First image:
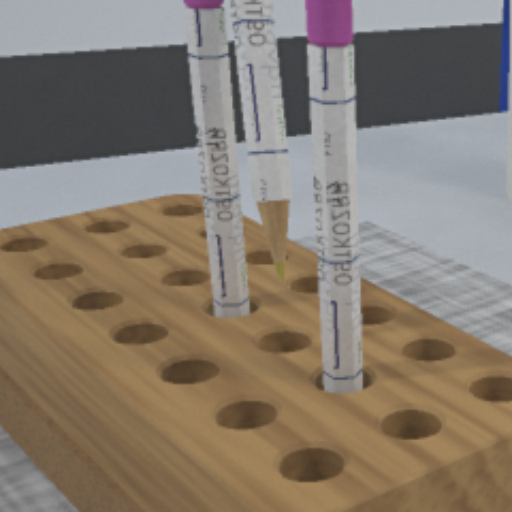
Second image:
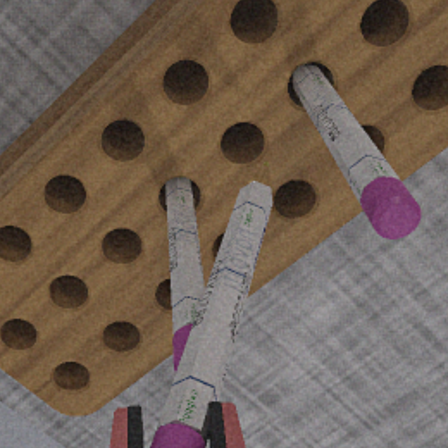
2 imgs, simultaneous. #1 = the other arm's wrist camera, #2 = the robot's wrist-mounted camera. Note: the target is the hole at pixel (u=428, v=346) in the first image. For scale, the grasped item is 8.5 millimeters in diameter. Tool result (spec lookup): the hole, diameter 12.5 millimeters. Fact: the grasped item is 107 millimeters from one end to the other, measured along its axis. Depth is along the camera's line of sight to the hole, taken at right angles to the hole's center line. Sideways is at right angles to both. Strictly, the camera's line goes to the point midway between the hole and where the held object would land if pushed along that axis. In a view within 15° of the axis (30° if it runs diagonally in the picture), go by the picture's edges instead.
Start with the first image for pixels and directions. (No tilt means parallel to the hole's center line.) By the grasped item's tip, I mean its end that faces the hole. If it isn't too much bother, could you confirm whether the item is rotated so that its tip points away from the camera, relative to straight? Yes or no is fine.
No
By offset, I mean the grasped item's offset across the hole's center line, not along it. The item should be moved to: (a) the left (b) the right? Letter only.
b
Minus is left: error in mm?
-33 mm
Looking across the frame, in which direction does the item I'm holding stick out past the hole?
To the left.
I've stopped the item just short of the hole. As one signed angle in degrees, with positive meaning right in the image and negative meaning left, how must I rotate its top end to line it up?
4°
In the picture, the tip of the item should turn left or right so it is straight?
left
